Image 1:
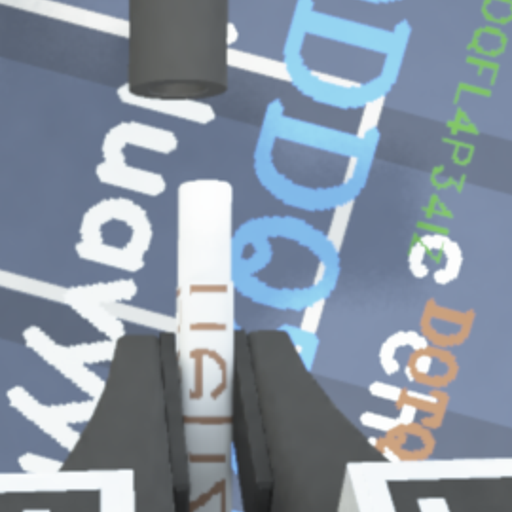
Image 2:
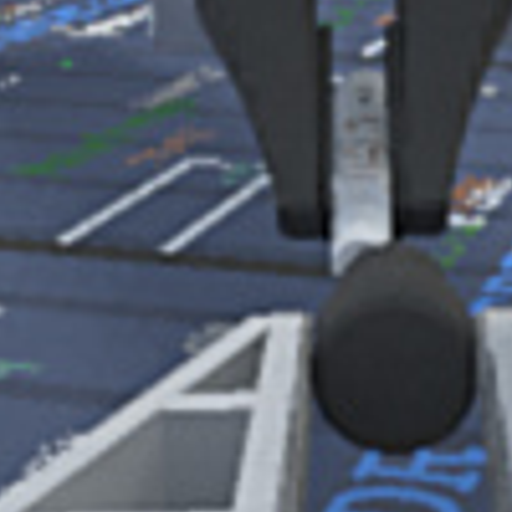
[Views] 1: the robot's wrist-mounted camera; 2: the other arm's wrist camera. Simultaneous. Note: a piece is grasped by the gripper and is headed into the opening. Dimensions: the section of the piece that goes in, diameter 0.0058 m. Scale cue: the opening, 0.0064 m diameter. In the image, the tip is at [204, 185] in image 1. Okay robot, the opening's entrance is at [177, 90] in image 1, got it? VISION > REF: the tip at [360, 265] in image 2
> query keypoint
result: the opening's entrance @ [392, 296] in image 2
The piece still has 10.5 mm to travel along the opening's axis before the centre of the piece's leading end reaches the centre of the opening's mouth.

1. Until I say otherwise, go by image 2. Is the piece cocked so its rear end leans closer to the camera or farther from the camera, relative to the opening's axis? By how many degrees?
closer, 5°
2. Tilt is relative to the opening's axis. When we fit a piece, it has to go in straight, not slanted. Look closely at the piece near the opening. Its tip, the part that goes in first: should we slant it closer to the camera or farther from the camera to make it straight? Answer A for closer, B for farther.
A
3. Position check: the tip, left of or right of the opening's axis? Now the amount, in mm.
left, 3.1 mm
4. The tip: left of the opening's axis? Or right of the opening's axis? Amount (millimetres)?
left, 3.1 mm
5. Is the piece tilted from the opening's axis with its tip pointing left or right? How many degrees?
0°
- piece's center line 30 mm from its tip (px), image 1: [203, 453]
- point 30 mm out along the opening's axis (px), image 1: [175, 359]
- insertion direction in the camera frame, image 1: [0.00, -0.99, -0.11]
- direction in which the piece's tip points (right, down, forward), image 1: [0.00, -1.00, -0.03]
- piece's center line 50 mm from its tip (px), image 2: [364, 130]
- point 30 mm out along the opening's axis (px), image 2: [390, 220]
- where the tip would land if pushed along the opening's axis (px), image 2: [359, 294]
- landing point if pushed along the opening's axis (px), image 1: [206, 89]
